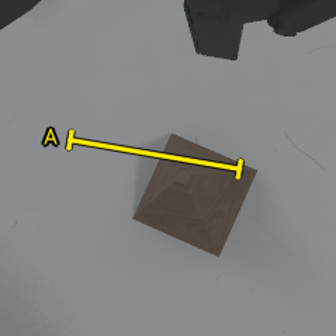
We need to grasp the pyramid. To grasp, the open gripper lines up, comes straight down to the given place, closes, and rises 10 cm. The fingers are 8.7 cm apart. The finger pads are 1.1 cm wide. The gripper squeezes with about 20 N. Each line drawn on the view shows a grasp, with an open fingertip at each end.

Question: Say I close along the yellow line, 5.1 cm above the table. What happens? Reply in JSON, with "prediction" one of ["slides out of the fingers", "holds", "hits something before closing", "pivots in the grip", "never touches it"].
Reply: {"prediction": "holds"}
